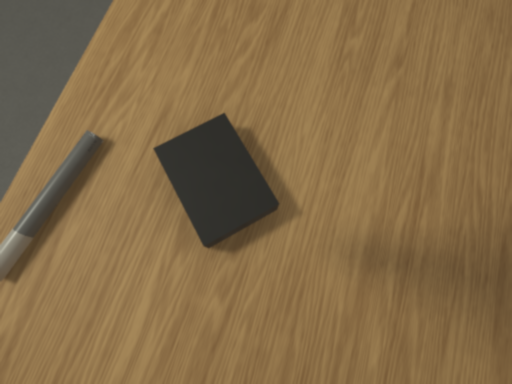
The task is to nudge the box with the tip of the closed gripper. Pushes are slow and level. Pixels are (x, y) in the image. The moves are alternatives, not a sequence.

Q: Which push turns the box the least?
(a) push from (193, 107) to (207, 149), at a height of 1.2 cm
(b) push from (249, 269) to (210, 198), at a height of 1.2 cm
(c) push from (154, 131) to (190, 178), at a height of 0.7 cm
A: (a)

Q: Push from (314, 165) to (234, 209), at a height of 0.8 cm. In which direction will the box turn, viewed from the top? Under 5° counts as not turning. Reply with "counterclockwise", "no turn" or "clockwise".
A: clockwise

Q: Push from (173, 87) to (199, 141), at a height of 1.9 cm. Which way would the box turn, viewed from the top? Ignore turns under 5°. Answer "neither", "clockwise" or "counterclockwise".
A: neither

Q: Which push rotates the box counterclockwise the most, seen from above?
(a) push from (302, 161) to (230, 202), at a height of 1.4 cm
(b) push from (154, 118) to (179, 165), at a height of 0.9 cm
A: (b)
